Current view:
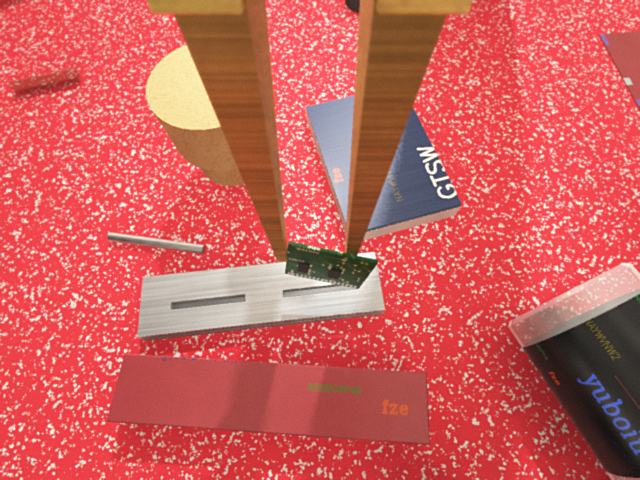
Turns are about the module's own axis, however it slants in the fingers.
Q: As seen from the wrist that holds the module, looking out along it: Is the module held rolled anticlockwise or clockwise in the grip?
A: clockwise
